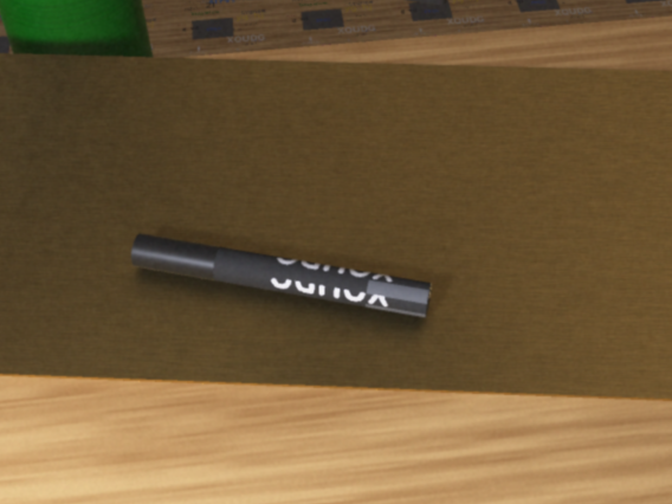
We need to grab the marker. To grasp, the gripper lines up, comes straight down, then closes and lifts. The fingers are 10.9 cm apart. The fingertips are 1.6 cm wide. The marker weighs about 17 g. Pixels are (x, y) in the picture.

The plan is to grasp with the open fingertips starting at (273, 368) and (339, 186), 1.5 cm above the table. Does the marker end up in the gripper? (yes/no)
no
